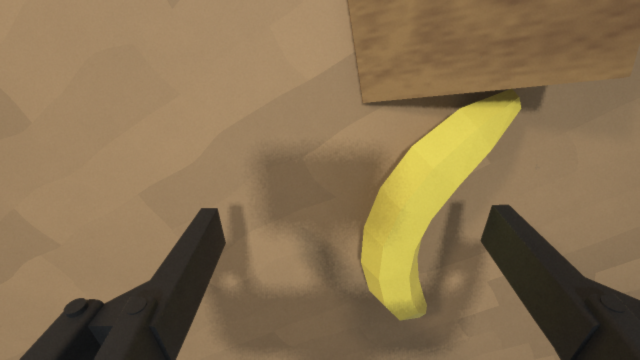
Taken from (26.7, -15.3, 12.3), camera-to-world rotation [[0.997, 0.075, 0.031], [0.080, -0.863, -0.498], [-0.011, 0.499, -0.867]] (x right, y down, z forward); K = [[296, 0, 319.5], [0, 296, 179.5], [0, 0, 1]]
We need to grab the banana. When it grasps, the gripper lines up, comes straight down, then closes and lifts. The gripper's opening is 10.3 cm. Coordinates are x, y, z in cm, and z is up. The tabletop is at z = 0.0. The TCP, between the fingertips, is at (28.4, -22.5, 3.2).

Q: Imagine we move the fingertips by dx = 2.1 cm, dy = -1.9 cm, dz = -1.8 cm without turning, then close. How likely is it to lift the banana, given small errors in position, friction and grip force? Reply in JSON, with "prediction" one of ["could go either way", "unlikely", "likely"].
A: {"prediction": "could go either way"}

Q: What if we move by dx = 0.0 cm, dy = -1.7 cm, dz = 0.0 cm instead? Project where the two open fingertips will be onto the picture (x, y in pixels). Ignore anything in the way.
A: (225, 257) and (471, 255)

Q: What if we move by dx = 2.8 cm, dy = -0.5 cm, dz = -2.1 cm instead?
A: (295, 209) and (519, 207)

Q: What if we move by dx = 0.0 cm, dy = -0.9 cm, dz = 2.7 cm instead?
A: (199, 300) and (516, 298)
